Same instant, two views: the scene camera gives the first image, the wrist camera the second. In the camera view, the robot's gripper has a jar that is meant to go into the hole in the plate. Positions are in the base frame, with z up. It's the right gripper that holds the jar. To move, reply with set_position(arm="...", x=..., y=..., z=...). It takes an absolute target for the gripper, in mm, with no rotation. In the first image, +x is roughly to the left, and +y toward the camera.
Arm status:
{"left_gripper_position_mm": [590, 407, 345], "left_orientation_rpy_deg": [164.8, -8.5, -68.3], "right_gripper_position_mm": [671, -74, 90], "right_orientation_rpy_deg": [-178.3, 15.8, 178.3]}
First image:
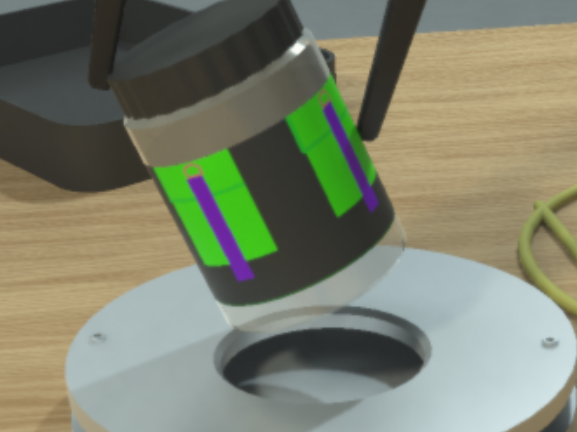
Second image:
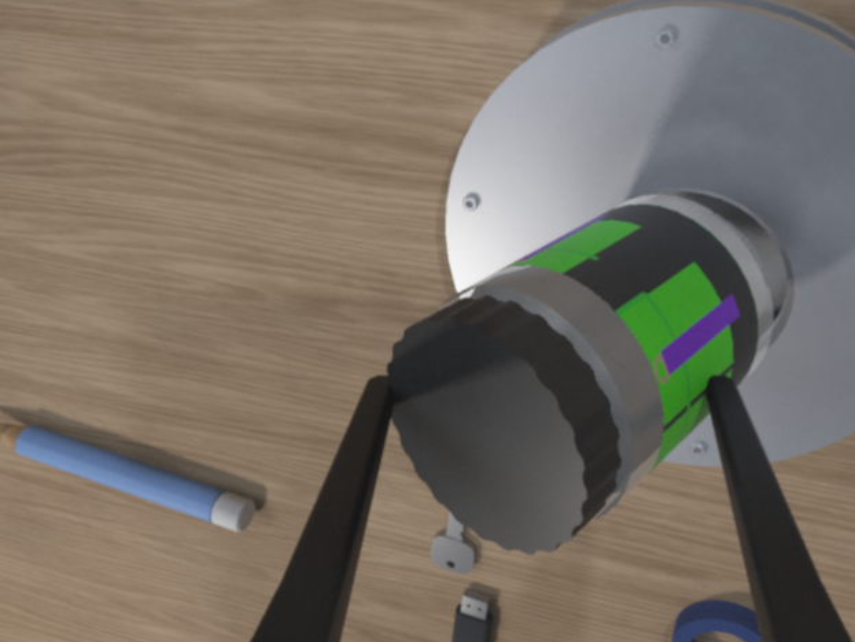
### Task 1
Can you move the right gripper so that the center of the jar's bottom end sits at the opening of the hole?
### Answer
set_position(arm="right", x=672, y=-66, z=71)
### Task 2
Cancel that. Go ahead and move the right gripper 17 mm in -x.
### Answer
set_position(arm="right", x=654, y=-74, z=90)
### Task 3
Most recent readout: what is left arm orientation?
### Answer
[164.8, -8.5, -68.3]
